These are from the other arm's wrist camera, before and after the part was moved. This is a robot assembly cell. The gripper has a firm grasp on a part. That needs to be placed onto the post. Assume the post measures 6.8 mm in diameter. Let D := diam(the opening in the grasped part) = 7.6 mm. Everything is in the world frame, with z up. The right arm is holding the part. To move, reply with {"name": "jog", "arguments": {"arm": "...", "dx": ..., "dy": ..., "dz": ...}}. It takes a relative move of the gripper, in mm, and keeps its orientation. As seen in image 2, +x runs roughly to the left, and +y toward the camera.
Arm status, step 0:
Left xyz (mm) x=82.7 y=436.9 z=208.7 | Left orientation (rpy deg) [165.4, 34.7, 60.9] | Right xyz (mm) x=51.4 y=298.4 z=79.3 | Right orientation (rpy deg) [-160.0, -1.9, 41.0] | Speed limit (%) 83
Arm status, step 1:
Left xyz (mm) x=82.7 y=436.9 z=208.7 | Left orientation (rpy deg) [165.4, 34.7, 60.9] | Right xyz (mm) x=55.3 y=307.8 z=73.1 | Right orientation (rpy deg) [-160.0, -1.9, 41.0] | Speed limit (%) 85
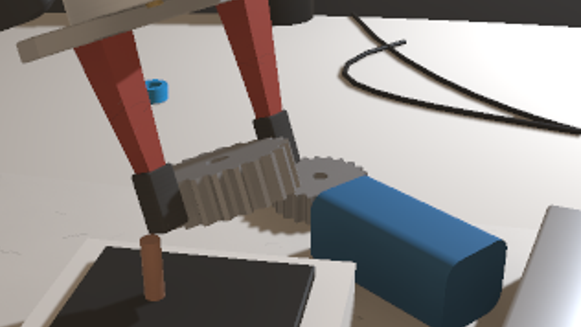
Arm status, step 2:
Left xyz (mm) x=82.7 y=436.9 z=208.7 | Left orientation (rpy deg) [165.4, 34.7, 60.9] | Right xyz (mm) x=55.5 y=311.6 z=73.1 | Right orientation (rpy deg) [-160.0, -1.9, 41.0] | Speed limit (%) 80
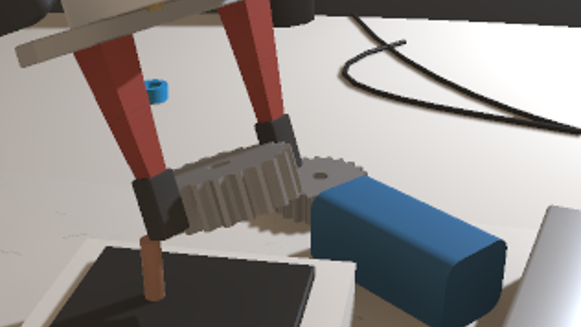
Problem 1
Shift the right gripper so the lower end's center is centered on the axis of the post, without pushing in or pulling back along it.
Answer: {"name": "jog", "arguments": {"arm": "right", "dx": 25.0, "dy": -11.5, "dz": 0.0}}
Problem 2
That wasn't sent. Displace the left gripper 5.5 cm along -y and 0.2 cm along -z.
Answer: {"name": "jog", "arguments": {"arm": "left", "dx": 0.0, "dy": -55.0, "dz": -2.0}}
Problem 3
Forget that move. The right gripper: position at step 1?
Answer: x=55.3 y=307.8 z=73.1
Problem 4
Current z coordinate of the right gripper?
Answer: 73.1 mm
